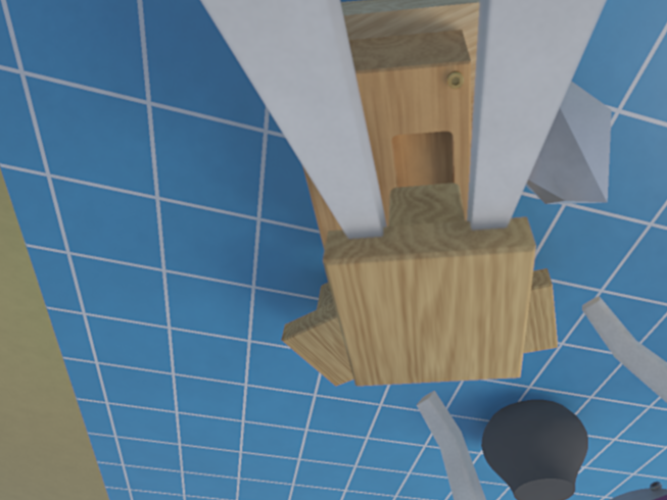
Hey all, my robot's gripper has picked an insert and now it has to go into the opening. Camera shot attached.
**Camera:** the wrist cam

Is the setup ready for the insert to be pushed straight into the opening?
Yes. It's lined up and straight, so push it straight in.
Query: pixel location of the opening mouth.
(424, 177)
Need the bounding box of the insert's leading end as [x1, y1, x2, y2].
[389, 182, 461, 274]
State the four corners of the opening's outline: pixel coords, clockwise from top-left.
(390, 135), (453, 130), (455, 215), (400, 219)
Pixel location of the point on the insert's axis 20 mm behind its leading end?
(429, 269)
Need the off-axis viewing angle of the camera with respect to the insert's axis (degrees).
36°
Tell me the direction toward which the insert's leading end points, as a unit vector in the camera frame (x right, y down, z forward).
[0.00, -0.69, 0.73]
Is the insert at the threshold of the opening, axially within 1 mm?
No
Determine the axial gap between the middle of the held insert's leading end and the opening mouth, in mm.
36.4 mm
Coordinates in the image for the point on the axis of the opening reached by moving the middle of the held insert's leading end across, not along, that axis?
(428, 232)
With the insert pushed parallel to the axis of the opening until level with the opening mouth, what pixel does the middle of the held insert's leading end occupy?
(424, 178)
